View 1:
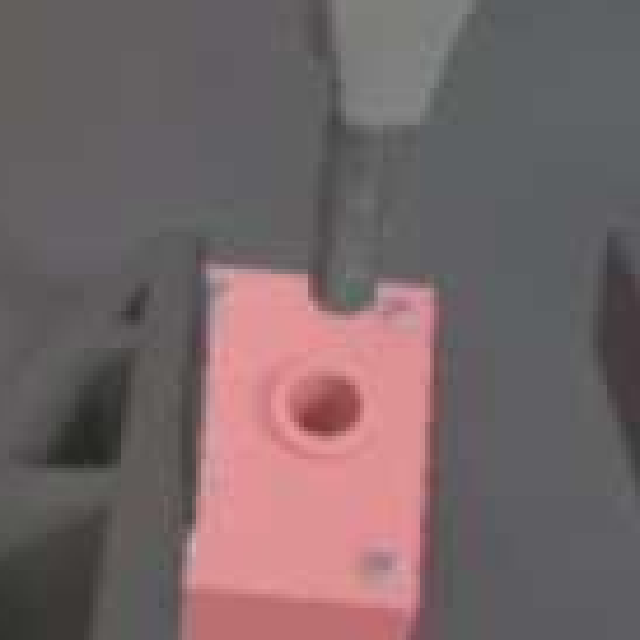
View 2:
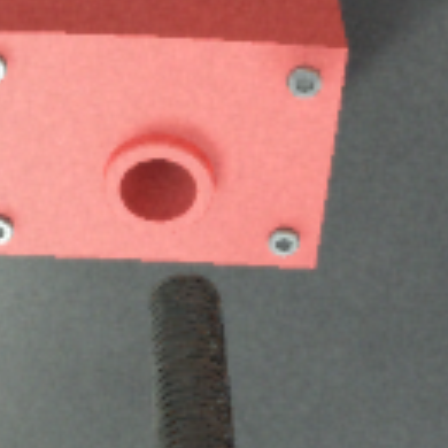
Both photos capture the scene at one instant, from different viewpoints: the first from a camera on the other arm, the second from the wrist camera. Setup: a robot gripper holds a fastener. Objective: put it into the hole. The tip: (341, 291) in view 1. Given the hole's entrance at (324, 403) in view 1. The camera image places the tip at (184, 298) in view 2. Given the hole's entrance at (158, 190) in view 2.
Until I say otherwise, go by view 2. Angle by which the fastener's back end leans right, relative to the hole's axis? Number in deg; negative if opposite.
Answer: 4
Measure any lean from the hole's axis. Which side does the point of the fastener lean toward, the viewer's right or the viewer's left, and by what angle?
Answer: The viewer's left, 4°
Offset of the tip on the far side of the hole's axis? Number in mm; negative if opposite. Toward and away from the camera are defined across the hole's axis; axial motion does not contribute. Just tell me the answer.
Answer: 0.8
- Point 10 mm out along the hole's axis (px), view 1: (328, 368)
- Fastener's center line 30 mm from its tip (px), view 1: (366, 138)
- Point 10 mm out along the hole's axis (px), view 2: (156, 231)
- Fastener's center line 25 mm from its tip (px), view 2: (193, 439)
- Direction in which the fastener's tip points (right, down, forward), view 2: [-0.06, -0.76, 0.65]
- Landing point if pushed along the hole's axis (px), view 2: (186, 196)
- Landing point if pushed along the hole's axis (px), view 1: (331, 380)
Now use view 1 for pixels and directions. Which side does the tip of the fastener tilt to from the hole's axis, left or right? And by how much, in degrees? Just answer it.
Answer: Left, 2 deg
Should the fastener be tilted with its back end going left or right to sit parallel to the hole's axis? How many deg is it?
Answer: Left, 2 deg
